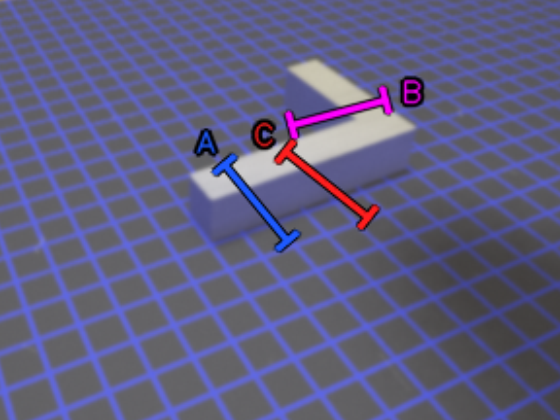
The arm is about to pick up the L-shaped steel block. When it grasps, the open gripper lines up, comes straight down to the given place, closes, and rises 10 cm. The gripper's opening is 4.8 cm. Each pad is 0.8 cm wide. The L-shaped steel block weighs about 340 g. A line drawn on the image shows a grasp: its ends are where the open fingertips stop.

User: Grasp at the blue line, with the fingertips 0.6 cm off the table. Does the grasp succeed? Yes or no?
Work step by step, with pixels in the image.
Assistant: Open fingertips: (224, 164) and (287, 240)
Way in: clear.
The fingers overlap it by 1.4 cm from their tips.
Width at the pads: 1.6 cm
Once gripped, the pads press on it head-on.
Weight: about 340 g
Center of mass: (315, 147), 3.8 cm horizontally from the middle of where it's gripped
The pads can hold that.
Answer: Yes
